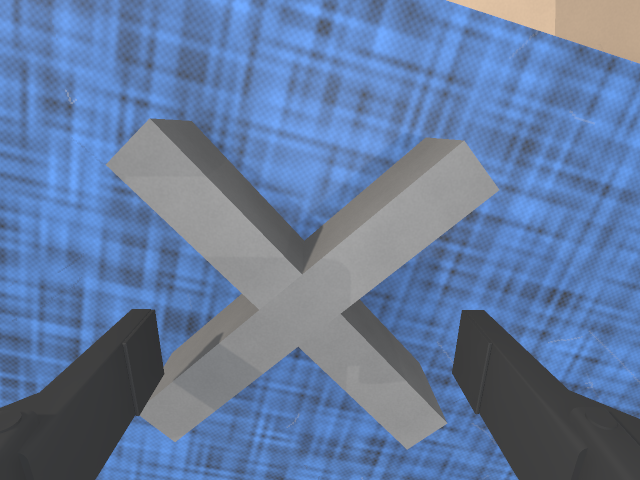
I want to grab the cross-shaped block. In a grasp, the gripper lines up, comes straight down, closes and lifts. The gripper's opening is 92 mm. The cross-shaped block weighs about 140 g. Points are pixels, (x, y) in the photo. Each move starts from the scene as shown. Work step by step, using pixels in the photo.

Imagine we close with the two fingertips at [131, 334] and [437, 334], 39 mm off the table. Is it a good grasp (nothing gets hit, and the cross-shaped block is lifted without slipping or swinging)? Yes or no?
Way in: clear.
Between the pads: nothing. They close 6 mm short of it.
Answer: No

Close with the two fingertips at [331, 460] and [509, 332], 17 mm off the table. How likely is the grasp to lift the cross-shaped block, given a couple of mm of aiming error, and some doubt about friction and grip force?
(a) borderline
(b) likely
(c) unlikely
Way in: clear.
The fingers overlap it by 17 mm from their tips.
Width at the pads: 17 mm
Once gripped, the pads press on it head-on.
Weight: about 140 g
Center of mass: [301, 288], 64 mm horizontally from the middle of where it's gripped
The pads can hold that.
Answer: b

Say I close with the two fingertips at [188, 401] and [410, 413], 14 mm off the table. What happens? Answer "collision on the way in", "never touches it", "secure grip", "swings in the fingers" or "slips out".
Way in: a finger hits the cross-shaped block at [431, 427].
Answer: collision on the way in

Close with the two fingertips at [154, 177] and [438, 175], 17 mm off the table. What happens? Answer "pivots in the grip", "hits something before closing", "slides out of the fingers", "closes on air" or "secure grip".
Way in: a finger hits the cross-shaped block at [463, 141].
Answer: hits something before closing

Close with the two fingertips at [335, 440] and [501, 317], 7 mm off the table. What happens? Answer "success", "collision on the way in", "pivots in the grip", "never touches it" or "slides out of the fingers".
Way in: clear.
The fingers overlap it by 27 mm from their tips.
Width at the pads: 17 mm
Once gripped, the pads press on it head-on.
Weight: about 140 g
Center of mass: [301, 288], 65 mm horizontally from the middle of where it's gripped
The pads can hold that.
Answer: success
